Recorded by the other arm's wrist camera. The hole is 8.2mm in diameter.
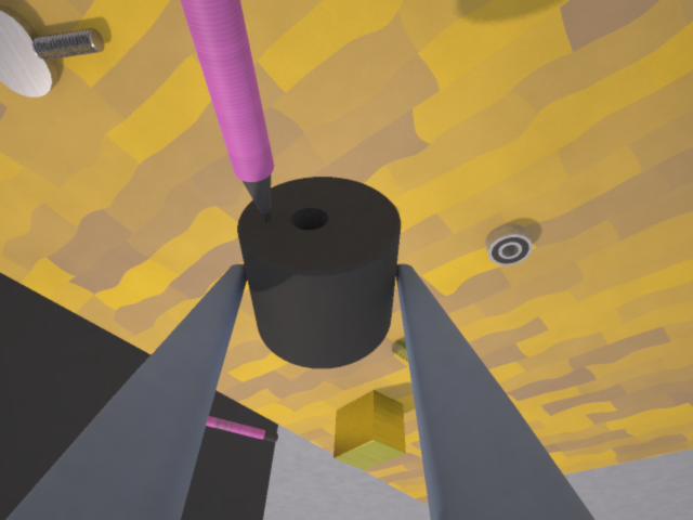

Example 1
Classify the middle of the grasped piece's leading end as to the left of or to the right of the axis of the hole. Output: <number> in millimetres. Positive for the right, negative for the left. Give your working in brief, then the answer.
Leading end at (268, 221), hole at (309, 218)
Gap along the axis ≈ 0.2 mm
Pushed straight in, it lands at (268, 222)
Its miss has a component of 41.6 px to the left
Scale that way ≈ 4.67 px/mm
Offset = 41.6 / 4.67 = 8.9 mm
=> -8.9
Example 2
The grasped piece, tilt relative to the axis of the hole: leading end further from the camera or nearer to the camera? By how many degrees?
14 degrees further
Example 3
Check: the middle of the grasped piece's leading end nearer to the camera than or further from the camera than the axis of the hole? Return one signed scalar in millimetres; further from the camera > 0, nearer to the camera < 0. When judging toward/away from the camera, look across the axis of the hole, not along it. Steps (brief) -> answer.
Leading end at (268, 221), hole at (309, 218)
Gap along the axis ≈ 0.2 mm
Pushed straight in, it lands at (268, 222)
Its miss has a component of 0.2 px nearer to the camera
Scale that way ≈ 2.75 px/mm
Offset = 0.2 / 2.75 = 0.1 mm
=> -0.1
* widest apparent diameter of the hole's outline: 38 px
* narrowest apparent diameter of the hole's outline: 22 px
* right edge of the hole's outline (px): (328, 216)
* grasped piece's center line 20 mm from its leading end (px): (249, 149)
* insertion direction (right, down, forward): [0.00, 0.75, 0.66]
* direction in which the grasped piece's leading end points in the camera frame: [0.02, 0.56, 0.83]
